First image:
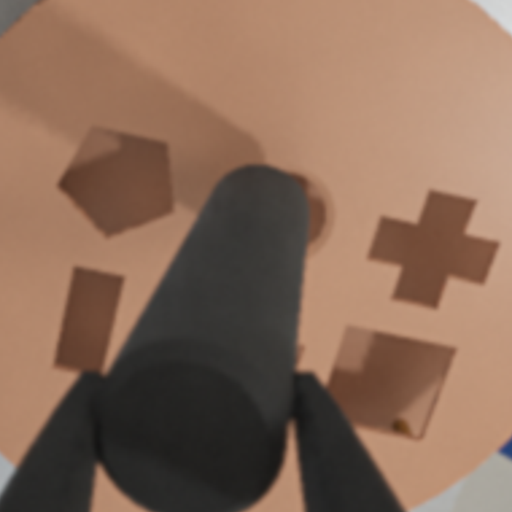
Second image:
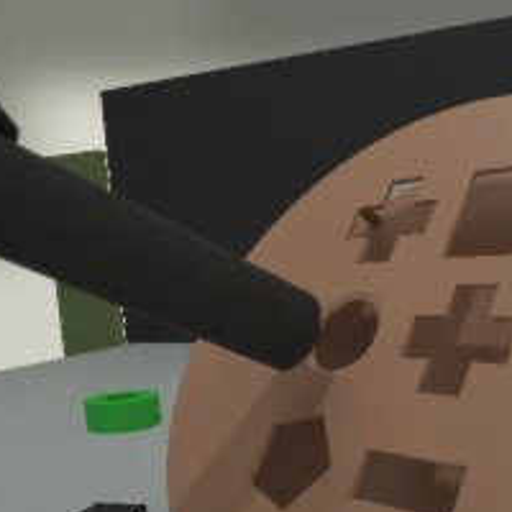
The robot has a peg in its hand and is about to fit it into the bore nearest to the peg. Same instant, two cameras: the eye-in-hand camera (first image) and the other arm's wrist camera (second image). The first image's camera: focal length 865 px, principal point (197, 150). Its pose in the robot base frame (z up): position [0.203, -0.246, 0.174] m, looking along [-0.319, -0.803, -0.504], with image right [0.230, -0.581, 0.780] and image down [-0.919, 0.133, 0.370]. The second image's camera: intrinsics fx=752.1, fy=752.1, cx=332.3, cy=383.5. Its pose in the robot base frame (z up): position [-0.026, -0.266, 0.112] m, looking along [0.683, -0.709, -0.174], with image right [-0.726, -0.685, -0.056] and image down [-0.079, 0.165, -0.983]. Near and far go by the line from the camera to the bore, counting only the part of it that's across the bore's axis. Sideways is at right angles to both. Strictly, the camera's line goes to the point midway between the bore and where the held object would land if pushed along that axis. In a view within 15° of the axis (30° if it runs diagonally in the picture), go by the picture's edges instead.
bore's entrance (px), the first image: (278, 217)
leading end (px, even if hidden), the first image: (258, 212)
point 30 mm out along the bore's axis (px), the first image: (290, 272)
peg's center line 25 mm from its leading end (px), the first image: (248, 243)
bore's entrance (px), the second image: (342, 332)
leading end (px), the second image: (297, 333)
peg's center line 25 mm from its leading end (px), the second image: (227, 301)
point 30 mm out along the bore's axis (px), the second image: (278, 276)
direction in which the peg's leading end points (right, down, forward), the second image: [0.71, 0.29, 0.64]
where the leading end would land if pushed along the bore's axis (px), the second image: (322, 353)
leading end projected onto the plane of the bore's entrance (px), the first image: (255, 193)
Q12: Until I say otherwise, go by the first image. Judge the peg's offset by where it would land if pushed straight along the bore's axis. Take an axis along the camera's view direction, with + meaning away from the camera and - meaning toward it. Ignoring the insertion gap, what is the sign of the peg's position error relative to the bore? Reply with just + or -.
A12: -
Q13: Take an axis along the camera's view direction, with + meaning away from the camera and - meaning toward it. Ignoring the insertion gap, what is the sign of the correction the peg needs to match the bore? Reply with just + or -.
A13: +
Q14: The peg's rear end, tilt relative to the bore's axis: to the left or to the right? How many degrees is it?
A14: 7° left
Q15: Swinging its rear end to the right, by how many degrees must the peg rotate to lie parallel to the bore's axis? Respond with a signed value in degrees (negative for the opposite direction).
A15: 7
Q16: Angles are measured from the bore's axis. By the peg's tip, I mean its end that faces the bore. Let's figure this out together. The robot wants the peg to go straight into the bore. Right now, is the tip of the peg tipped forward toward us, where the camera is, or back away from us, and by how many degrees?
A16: Back away from us, 10 degrees.
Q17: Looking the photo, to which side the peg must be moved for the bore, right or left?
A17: Right
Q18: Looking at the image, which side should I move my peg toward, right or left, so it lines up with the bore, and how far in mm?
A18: Right, 4.4 mm
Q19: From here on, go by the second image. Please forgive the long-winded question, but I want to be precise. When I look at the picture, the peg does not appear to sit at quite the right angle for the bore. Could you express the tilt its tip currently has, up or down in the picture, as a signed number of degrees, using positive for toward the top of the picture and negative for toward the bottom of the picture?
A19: +12°
